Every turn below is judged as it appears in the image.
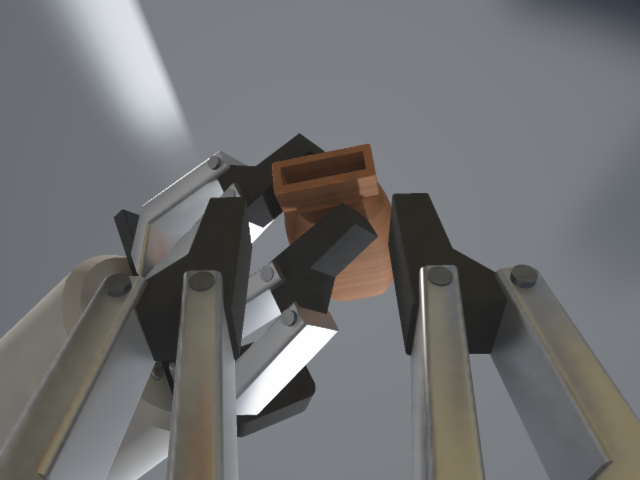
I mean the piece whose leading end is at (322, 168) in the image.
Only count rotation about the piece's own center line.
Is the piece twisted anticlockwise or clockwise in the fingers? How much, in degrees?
clockwise, 19°
